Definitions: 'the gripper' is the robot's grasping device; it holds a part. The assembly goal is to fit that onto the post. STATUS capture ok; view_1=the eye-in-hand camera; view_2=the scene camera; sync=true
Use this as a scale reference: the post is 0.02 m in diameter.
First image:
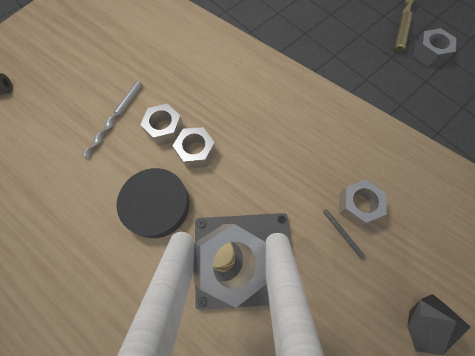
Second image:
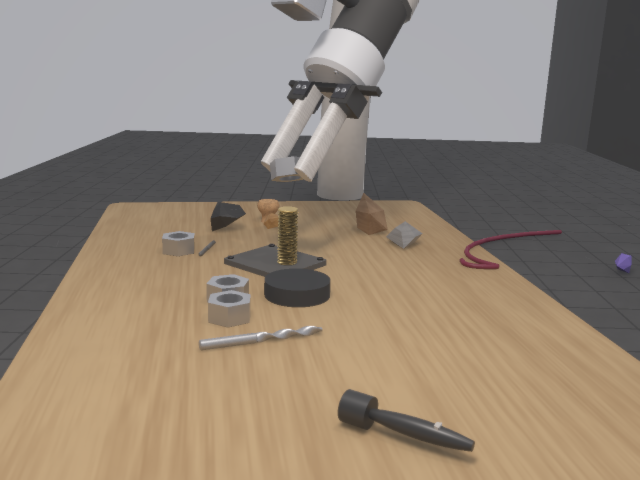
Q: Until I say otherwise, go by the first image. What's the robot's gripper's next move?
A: Tilt the part's upper end 20° left and 11° up in the image, pivoting on its leading end. Move the part 5 mm left and 7 mm up in the image. Then push it straight on.
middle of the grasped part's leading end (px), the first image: x=224, y=260
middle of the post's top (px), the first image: x=218, y=251
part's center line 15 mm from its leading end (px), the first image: x=233, y=264
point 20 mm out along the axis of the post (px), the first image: x=215, y=247
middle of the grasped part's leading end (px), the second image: x=290, y=178
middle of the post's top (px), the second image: x=288, y=208
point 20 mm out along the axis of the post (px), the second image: x=288, y=188
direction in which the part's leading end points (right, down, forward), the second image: [0.10, 0.99, -0.10]
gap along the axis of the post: 28 mm
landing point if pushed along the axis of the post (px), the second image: x=289, y=206
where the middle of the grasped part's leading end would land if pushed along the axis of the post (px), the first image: x=226, y=263

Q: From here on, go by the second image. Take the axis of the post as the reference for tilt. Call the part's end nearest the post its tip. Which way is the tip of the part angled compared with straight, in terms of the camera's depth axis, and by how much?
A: Toward the camera, 22°
